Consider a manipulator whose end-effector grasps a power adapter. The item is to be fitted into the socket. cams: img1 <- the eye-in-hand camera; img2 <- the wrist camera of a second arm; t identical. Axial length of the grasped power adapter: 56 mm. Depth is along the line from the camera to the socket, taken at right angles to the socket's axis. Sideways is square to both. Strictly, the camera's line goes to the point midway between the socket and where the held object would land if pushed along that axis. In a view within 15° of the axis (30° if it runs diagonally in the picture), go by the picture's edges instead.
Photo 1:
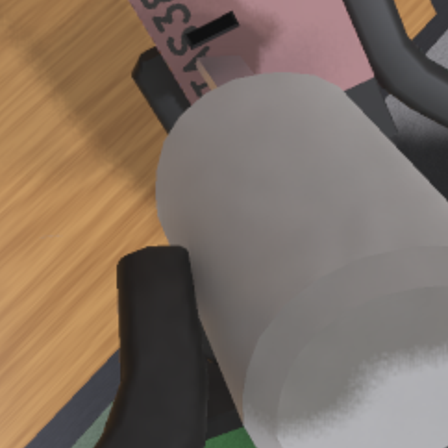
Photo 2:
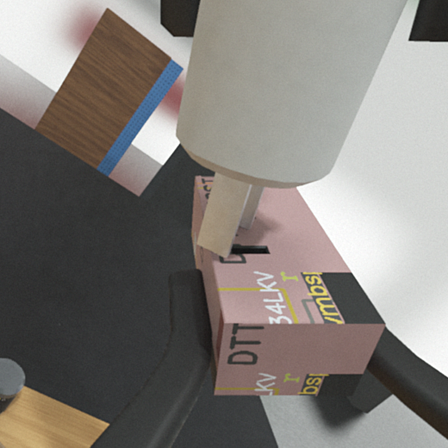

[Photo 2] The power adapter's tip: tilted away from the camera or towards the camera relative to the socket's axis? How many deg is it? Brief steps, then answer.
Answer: If it were straight, the power adapter would be seen about 55° from end-on
It's seen about 58° from end-on
Its back end leans 58 - 55 = 3° away from the camera, so its tip points towards the camera
So: Towards, 3°
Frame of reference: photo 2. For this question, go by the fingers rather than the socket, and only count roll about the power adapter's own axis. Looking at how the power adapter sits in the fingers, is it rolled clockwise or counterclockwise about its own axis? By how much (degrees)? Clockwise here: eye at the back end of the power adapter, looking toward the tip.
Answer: Clockwise, 3°
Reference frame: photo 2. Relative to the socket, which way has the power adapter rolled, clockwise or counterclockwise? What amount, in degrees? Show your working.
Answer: Across its tip, its midline runs from [211, 230] to [239, 243]
Matched to the socket, that would run from [209, 234] to [239, 238]
So it's rolled about 32° clockwise
So: Clockwise, 32°
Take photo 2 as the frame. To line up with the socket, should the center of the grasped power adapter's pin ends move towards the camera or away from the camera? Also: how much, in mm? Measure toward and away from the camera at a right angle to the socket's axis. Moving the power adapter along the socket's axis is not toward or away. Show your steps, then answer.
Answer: Photo 2: tip at [224, 236], socket at [243, 231]
Photo 1: tip at [212, 99], socket at [230, 64]
Let g be the gap along the axis, d the offset away from photo 2's camera, and s the offset to the right in photo 2
s ≈ -3.6 mm
In photo 2 it looks -1.6 mm out along the axis: 0.83 g + 0.56 d + 0.01 s = -1.6
In photo 1 it looks 4.0 mm out along the axis: 0.53 g - 0.84 d + 0.09 s = 4.0
Solving: g = 1.1 mm, d = -4.4 mm
So: Away, 4.4 mm
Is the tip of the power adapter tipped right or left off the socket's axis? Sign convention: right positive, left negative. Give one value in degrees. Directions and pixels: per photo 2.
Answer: -9
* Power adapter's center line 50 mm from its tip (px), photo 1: [364, 337]
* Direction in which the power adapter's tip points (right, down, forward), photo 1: [-0.17, -0.51, 0.84]
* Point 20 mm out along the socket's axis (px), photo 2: [256, 143]
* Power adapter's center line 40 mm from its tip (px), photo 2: [291, 21]
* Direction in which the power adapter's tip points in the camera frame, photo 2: [-0.14, 0.84, 0.53]
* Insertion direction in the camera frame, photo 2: [0.01, 0.84, 0.54]
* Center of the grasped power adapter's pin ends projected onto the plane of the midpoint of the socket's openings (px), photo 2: [224, 241]
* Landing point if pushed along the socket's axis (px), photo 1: [211, 95]
